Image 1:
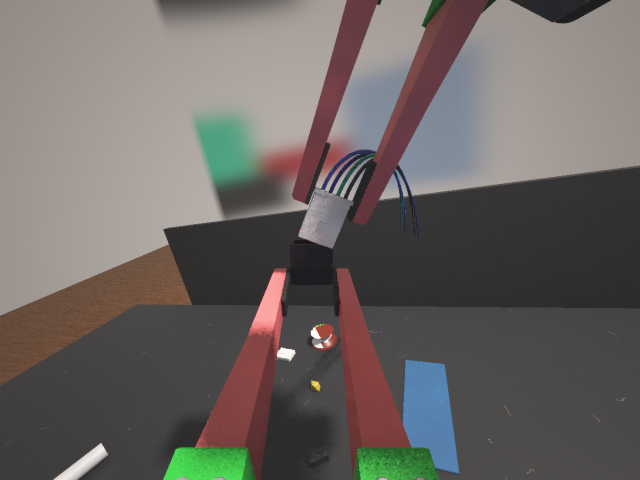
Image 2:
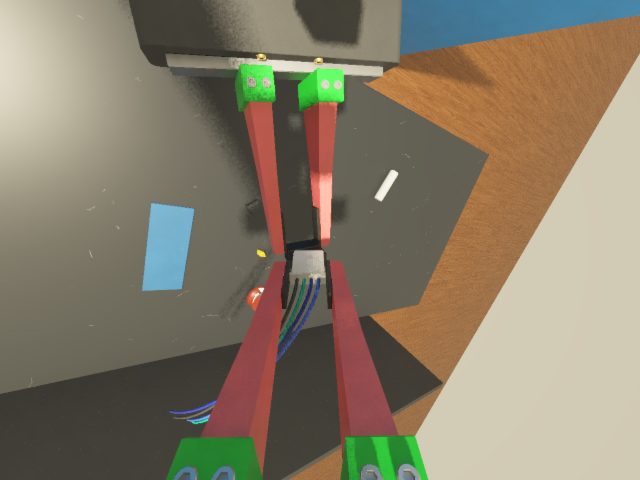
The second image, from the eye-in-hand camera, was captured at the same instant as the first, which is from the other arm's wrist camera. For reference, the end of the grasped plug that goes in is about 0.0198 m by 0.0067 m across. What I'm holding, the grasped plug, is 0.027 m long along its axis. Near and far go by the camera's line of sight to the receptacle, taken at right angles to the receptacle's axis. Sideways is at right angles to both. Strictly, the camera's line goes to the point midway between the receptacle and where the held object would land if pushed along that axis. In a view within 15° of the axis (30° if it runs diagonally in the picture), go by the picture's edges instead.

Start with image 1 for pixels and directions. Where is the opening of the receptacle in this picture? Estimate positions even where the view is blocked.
[311, 241]
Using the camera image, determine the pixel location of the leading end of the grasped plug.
[315, 241]
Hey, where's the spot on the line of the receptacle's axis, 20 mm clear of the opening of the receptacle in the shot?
[311, 208]
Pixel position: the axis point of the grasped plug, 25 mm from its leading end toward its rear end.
[332, 198]
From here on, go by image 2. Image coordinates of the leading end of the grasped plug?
[308, 254]
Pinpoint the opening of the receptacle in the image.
[310, 263]
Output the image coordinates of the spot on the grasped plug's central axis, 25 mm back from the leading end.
[307, 277]
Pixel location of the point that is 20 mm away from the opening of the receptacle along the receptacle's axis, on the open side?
[320, 279]
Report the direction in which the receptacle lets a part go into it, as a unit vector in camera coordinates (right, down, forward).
[-0.37, -0.44, 0.82]
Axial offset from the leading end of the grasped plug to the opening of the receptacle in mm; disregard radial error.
3.6 mm
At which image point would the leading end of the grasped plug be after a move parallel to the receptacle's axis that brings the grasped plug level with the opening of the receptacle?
[306, 252]
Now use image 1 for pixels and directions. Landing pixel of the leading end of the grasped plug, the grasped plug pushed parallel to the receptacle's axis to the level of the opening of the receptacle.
[315, 247]
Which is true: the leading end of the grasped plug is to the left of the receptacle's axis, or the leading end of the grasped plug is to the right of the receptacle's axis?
Right
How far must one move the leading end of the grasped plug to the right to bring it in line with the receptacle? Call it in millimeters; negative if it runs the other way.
-2.2
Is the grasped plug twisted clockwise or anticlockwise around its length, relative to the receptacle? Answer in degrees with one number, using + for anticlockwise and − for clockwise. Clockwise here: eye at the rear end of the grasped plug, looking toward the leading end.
0
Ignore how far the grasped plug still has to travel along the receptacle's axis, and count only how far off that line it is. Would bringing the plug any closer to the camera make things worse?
Yes
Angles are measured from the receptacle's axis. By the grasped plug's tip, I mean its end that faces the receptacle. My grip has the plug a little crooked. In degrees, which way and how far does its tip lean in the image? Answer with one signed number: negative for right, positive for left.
21°
